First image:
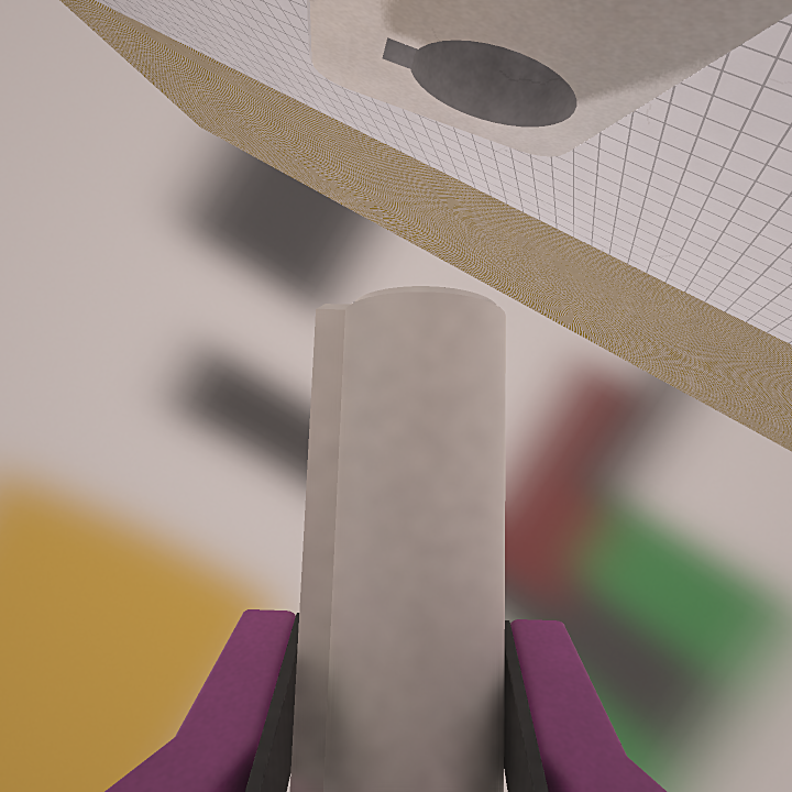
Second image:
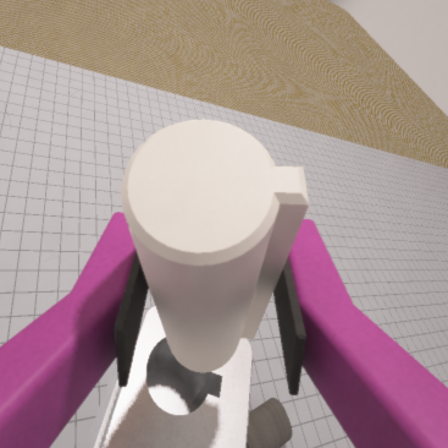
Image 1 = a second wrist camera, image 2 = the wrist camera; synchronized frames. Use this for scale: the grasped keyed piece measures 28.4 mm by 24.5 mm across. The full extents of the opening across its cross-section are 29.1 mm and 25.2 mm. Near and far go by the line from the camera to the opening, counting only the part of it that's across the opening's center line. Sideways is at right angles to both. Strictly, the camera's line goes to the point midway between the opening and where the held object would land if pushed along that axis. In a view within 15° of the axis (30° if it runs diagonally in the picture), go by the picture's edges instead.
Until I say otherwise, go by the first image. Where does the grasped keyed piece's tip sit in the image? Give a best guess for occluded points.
(424, 310)

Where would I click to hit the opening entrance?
(491, 88)

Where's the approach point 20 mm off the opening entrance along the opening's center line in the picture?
(451, 222)

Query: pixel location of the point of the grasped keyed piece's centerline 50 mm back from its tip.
(415, 654)

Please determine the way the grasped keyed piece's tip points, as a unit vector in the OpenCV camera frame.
[0.03, -0.99, 0.15]

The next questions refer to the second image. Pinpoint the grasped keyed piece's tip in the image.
(203, 325)

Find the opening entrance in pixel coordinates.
(179, 371)

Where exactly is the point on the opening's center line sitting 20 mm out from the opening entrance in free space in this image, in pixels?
(192, 345)

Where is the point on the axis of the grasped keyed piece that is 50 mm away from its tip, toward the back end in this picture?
(202, 273)

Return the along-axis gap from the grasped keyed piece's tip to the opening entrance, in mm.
34 mm

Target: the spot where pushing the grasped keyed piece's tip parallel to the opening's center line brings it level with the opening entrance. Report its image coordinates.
(179, 371)

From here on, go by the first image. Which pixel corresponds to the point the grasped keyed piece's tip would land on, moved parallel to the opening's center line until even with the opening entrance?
(490, 88)

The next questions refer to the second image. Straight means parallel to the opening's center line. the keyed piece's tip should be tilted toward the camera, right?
yes

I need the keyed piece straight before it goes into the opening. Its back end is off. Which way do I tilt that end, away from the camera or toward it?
Away from the camera.

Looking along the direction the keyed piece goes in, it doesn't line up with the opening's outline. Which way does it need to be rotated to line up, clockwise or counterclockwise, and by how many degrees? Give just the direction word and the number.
clockwise 11

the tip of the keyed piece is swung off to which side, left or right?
right

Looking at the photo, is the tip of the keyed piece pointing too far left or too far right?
It's pointing too far right.

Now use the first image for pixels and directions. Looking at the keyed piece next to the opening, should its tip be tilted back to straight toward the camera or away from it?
Its tip should be tilted back toward the camera.

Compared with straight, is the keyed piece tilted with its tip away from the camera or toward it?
It's tilted with its tip away from the camera.
